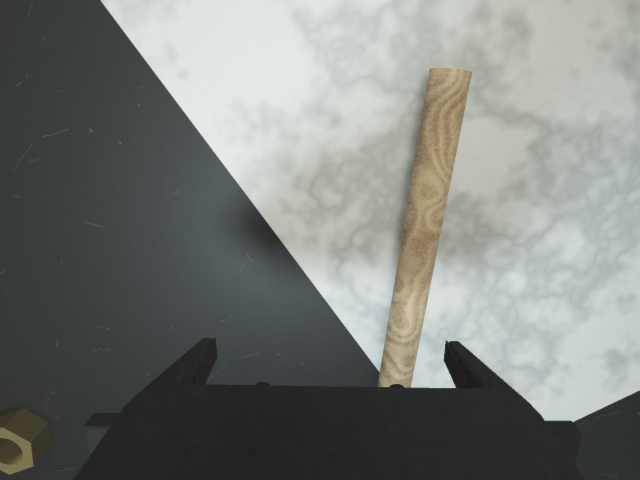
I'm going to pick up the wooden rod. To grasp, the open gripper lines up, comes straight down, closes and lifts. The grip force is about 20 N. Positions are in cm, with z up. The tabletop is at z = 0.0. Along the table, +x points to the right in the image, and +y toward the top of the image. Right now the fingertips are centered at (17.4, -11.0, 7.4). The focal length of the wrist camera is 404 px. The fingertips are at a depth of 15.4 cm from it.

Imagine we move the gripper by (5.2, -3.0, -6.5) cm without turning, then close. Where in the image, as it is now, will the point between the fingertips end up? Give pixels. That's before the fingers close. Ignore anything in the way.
(423, 331)

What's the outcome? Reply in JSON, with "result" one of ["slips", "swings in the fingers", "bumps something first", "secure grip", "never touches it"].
{"result": "secure grip"}

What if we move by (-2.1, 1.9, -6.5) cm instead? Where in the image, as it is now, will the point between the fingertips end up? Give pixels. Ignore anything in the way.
(290, 246)

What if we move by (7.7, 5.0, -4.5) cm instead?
(504, 196)
